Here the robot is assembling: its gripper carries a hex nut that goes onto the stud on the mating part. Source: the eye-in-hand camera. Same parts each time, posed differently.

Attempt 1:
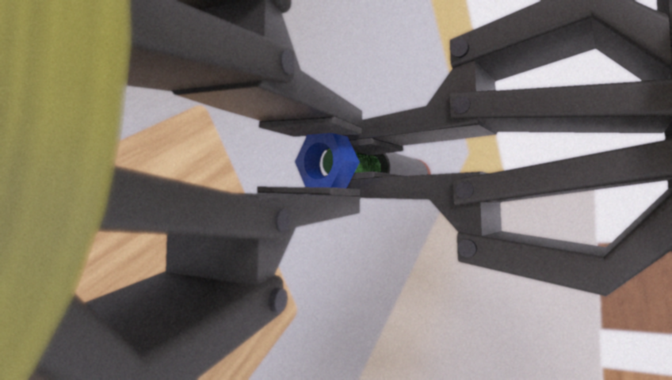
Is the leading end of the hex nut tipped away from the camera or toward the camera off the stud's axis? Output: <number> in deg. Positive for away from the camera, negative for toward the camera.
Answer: -7
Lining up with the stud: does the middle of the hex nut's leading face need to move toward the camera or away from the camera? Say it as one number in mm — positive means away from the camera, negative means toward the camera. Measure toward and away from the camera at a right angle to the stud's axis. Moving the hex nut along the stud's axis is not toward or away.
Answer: 2
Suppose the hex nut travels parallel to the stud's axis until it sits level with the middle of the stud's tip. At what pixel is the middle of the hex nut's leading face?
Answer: (339, 163)

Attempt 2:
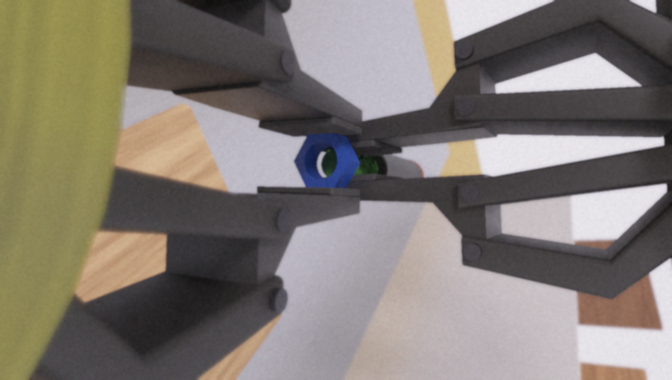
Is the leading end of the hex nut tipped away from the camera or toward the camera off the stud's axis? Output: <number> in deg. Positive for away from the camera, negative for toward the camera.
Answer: 0
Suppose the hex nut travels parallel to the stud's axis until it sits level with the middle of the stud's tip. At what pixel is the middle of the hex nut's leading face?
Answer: (334, 163)

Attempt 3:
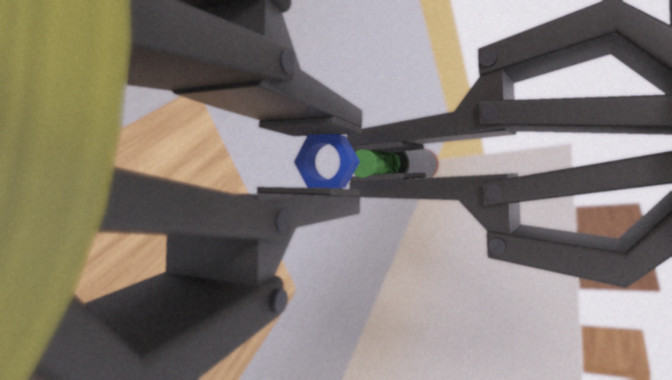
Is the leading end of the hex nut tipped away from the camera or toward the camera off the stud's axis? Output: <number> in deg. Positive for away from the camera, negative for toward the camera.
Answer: 6
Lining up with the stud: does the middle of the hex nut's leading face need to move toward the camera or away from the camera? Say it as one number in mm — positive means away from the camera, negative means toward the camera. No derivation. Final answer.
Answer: -5
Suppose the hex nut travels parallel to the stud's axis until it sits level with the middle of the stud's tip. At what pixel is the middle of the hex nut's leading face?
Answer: (347, 162)

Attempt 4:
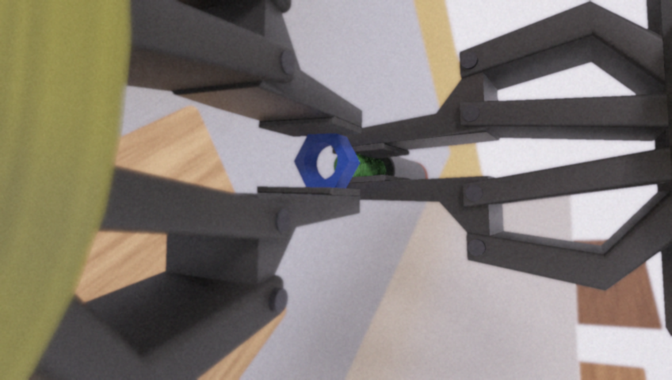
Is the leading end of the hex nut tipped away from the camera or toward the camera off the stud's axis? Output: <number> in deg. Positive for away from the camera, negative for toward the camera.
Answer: 0
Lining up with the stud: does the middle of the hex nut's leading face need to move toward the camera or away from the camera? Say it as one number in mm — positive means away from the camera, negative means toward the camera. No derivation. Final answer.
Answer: 0
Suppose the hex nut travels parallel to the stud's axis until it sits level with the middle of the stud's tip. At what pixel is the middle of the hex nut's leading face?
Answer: (345, 165)

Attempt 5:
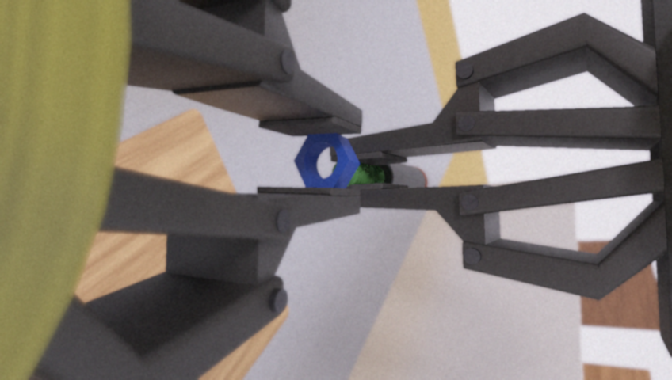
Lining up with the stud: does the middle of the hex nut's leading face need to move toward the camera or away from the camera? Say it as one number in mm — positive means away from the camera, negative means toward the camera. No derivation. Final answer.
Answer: 1
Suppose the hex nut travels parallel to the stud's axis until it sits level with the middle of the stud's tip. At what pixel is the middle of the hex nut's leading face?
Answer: (347, 166)

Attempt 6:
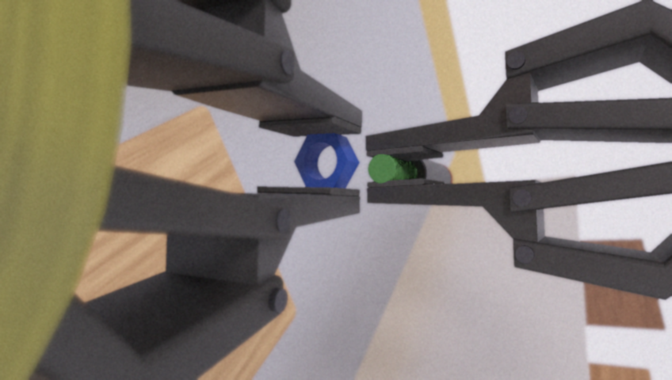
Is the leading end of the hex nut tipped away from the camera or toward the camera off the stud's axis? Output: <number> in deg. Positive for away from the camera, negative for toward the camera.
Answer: -3
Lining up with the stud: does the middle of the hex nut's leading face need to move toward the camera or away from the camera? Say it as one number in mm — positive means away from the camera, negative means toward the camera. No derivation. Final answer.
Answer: -12
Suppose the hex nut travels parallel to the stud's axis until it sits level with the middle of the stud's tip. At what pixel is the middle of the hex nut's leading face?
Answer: (347, 165)

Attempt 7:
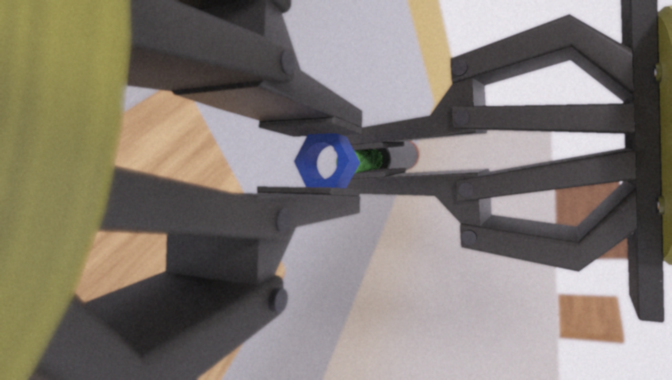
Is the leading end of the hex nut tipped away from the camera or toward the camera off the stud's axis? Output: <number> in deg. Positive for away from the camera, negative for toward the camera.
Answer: -1
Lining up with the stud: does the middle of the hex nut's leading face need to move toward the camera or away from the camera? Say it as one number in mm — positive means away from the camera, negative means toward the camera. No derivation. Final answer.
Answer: 4
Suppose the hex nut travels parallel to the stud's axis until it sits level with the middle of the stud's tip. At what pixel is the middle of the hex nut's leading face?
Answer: (356, 160)
